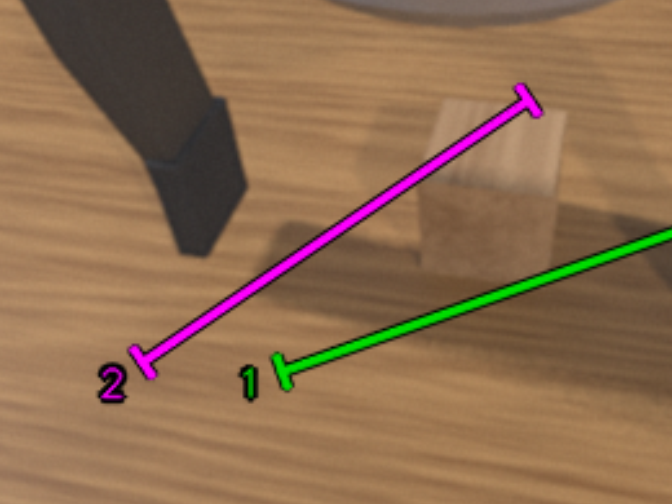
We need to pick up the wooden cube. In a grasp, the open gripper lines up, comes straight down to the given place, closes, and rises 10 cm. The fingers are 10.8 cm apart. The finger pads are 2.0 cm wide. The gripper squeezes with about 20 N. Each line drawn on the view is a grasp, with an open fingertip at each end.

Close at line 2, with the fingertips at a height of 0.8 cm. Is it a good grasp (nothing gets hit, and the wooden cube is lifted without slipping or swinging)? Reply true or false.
false
